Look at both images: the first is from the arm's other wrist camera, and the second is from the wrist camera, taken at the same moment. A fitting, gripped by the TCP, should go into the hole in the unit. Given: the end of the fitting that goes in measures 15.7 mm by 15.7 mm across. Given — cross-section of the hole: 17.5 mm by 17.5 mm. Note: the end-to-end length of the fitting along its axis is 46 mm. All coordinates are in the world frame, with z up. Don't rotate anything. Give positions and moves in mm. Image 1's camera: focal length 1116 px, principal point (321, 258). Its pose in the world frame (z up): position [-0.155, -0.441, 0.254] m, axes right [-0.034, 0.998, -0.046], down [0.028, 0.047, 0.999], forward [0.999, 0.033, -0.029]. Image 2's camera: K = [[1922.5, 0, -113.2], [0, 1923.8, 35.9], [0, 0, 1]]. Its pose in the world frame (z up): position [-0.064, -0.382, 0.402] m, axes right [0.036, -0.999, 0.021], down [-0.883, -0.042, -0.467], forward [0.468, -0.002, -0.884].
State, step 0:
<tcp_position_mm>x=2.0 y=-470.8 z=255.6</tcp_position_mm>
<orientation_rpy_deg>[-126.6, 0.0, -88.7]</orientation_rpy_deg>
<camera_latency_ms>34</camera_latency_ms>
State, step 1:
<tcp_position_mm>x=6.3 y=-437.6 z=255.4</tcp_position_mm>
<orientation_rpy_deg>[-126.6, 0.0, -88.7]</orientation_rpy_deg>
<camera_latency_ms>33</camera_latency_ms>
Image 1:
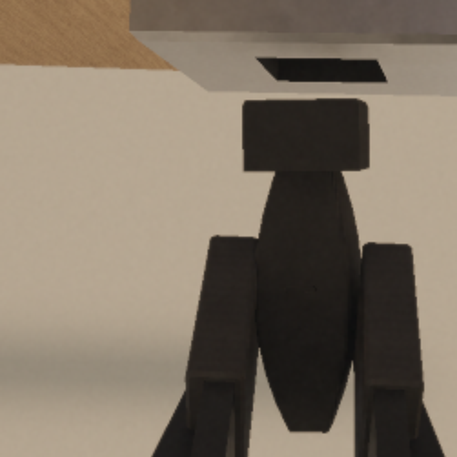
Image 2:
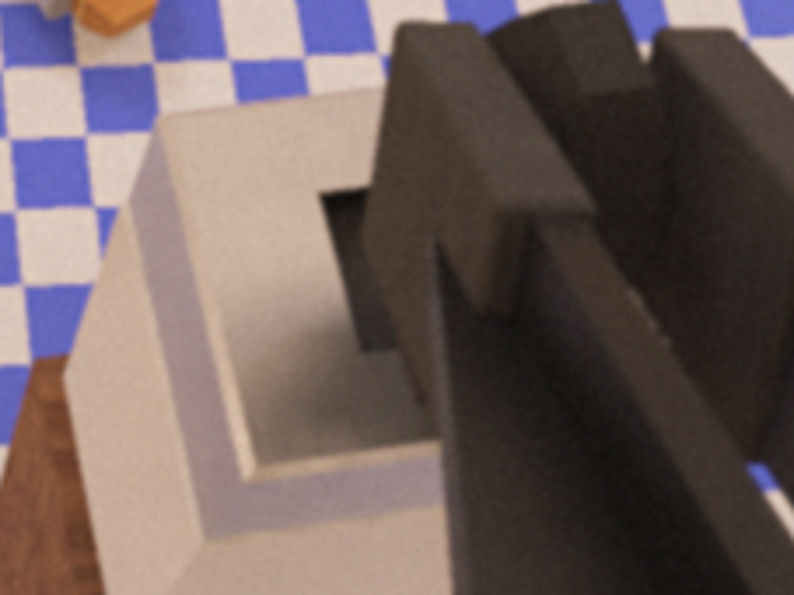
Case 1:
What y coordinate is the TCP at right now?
-437.6 mm
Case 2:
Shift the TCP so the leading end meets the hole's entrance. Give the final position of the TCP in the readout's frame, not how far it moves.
x=15.0 y=-435.3 z=249.3
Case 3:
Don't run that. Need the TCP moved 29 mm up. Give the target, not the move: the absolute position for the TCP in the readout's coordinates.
x=6.3 y=-437.6 z=284.4
